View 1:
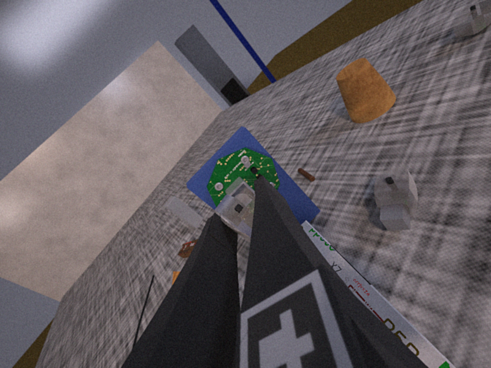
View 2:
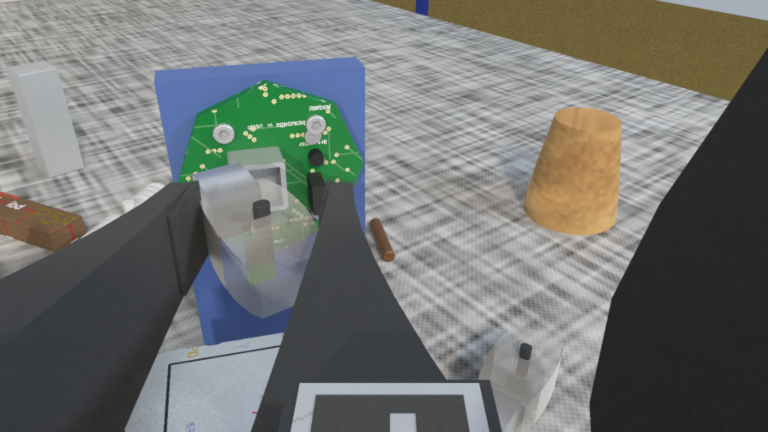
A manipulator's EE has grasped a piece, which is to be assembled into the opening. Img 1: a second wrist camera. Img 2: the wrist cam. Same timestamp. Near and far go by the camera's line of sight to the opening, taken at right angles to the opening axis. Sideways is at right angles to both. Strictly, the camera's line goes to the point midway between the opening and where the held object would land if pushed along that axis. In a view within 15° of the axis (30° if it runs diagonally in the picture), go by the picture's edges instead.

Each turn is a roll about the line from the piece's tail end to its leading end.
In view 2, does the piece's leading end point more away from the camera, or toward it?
away

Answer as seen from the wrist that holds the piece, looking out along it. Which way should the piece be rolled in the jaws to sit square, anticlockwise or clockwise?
anticlockwise

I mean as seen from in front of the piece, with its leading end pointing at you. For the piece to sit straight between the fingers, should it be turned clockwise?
yes

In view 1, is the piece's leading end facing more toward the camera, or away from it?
away
